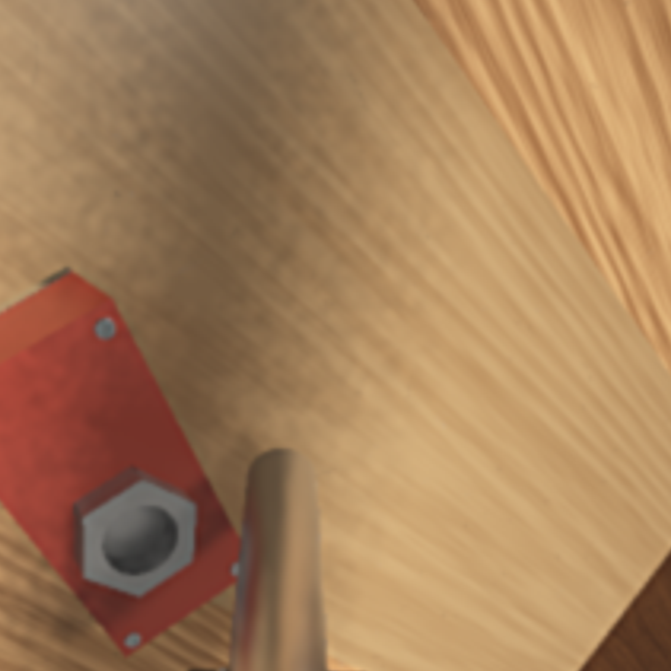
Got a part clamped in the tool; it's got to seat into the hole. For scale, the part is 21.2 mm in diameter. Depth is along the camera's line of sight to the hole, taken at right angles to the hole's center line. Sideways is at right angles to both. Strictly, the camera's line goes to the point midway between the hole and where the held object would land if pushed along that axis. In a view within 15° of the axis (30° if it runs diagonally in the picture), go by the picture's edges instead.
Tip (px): [281, 479]
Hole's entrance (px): [141, 540]
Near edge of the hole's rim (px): [115, 517]
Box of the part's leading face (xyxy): [246, 447, 316, 509]
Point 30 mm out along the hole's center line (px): [179, 593]
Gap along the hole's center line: 5.3 mm
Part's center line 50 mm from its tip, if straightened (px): [377, 557]

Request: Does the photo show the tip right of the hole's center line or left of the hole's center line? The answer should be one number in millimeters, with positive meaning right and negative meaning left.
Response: 42.9

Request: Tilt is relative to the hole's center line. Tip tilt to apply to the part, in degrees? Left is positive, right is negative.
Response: +25.6°

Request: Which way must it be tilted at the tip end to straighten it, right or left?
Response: left
